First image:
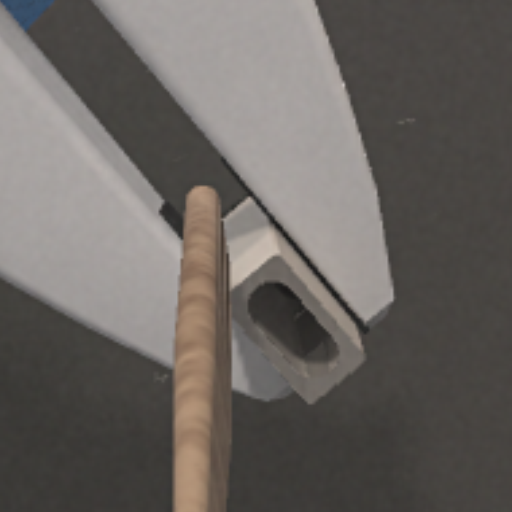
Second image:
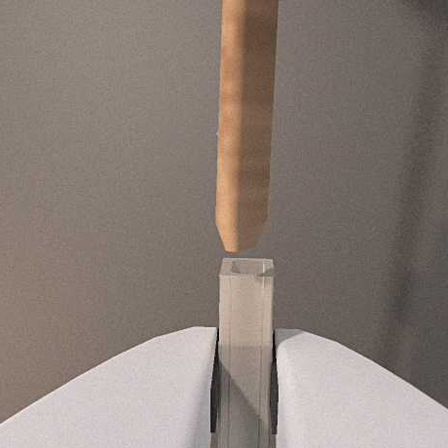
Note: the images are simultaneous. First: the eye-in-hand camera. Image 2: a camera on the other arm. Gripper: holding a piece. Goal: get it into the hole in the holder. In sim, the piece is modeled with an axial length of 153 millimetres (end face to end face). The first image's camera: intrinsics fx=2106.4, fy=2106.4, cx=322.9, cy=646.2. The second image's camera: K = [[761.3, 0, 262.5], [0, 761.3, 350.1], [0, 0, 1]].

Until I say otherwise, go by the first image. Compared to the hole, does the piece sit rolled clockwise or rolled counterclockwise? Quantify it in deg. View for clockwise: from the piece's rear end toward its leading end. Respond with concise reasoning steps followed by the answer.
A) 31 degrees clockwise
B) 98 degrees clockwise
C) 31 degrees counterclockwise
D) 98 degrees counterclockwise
Across its leading end, its midline runs from (199, 229) to (218, 226)
Matched to the hole, that would run from (201, 234) to (216, 222)
So it's rolled about 31° clockwise
=> A

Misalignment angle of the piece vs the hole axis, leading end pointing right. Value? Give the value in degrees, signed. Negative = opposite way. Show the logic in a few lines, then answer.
Leading end at (209, 228)
50 mm back along its center line: (204, 361)
If it were straight, that would be at (219, 360)
The difference has a component of 15.7 px left
At about 11.88 px/mm, that's 15.7 / 11.88 = 1.3 mm
Its rear end leans asin(1.3 / 50) = 1° that way, so its leading end points right
=> 1

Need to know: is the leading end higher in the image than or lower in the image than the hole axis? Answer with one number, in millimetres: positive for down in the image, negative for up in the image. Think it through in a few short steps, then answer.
Leading end at (209, 228), hole at (293, 330)
Gap along the axis ≈ 5.5 mm
Pushed straight in, it lands at (208, 217)
Its miss has a component of 114.8 px up in the image
Scale that way ≈ 8.99 px/mm
Offset = 114.8 / 8.99 = 12.8 mm
=> -12.8

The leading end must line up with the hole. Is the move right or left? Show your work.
Leading end at (209, 228), hole at (293, 330)
Gap along the axis ≈ 5.5 mm
Pushed straight in, it lands at (208, 217)
Its miss has a component of 83.8 px left
Scale that way ≈ 9.12 px/mm
Offset = 83.8 / 9.12 = 9.2 mm
=> Right
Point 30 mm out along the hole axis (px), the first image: (310, 412)
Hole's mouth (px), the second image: (247, 266)
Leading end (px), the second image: (241, 248)
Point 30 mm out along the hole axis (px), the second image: (252, 72)
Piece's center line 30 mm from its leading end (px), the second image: (250, 19)
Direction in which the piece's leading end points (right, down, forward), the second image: [-0.05, 0.95, 0.30]
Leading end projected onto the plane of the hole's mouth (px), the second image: (240, 286)

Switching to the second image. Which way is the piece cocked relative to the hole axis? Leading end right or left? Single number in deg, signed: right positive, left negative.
-1

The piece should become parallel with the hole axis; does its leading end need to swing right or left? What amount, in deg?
Right, 1 degree
